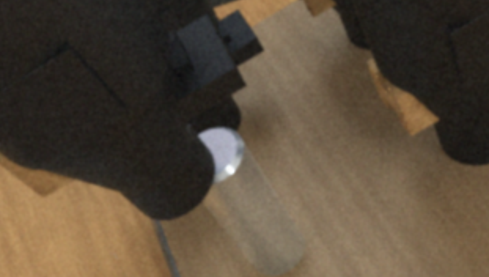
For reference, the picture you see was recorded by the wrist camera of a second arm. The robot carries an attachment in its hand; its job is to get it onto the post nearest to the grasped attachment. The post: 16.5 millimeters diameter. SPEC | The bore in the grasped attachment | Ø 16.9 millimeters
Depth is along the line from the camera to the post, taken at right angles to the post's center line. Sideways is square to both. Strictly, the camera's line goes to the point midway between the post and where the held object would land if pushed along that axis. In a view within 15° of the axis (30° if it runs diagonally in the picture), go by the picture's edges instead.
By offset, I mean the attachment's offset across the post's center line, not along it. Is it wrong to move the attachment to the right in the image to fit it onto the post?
No
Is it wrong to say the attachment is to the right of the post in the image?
Yes
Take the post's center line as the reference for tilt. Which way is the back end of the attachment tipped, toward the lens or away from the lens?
Toward the lens
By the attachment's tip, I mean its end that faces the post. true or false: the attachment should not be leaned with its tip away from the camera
true
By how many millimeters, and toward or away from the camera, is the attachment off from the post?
3 mm toward the camera.
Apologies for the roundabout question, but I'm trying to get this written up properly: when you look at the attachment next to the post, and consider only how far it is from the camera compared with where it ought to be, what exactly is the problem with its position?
It's too close to the camera
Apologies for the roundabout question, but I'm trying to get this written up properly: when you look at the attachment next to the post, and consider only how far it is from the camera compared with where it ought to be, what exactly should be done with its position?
Move it farther from the camera
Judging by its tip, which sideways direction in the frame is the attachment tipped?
Right
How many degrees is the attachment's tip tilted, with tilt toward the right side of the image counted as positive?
3°
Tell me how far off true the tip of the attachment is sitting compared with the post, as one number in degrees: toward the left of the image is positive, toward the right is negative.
-3°
